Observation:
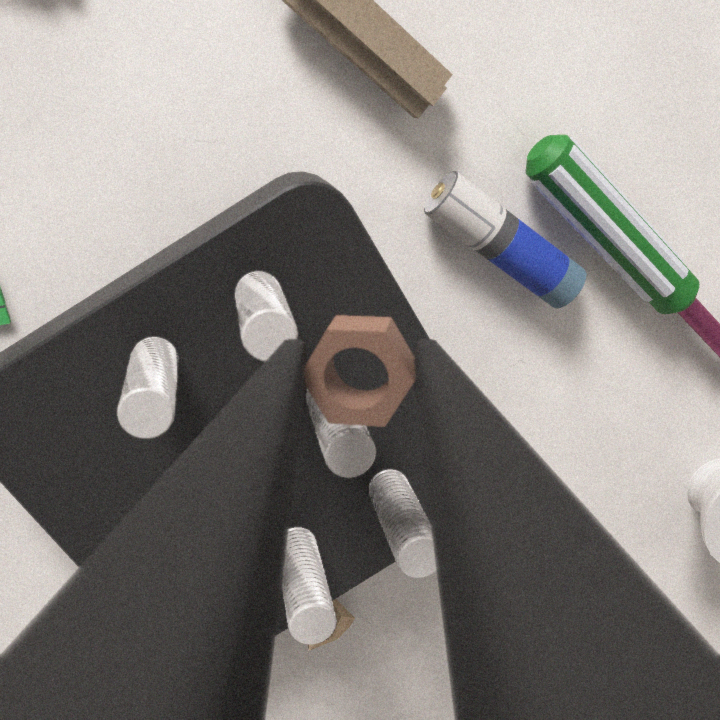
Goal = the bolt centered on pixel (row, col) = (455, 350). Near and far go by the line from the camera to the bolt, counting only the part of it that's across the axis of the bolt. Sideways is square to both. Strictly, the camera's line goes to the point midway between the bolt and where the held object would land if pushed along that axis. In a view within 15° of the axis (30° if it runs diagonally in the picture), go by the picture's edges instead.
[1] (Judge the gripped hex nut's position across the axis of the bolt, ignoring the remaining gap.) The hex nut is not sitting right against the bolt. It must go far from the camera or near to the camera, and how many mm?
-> Far from the camera, by 23.8 mm.
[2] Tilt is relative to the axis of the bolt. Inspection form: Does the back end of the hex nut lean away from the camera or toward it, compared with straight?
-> The back end leans 8° toward the camera.
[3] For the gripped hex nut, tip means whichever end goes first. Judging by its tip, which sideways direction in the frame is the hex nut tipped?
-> Right
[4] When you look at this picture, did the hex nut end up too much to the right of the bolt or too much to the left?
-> right
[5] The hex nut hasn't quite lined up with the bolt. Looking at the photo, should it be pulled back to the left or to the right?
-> It should be pulled back to the left.
